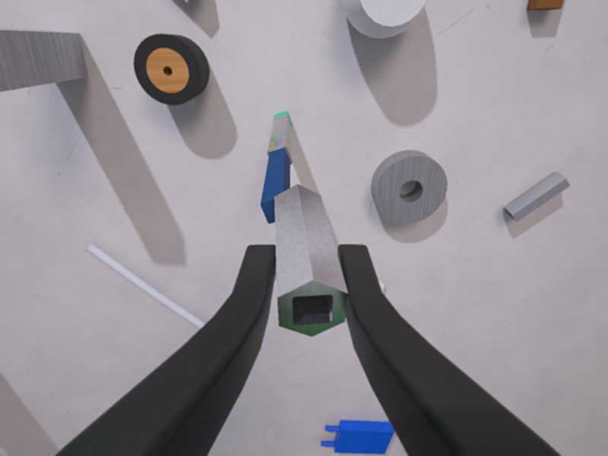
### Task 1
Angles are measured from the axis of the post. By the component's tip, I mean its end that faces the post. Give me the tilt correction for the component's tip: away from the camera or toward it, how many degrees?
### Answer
Away from the camera, 4°
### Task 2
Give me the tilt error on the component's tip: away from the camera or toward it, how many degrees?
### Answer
Toward the camera, 4°
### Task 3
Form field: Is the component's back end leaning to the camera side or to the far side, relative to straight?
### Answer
The back end leans 4° to the far side.
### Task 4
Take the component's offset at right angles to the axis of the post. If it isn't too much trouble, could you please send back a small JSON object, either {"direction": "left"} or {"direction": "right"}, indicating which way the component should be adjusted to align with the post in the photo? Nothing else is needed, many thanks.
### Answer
{"direction": "left"}
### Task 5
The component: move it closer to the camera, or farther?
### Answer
Farther
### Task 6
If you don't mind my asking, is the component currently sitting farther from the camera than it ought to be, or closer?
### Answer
closer
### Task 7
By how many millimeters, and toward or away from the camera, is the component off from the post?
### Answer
1.6 mm toward the camera.
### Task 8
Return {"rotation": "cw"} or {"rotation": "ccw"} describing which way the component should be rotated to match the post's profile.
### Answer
{"rotation": "ccw"}
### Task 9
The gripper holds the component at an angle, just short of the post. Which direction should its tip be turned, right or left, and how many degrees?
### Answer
Right, 3 degrees
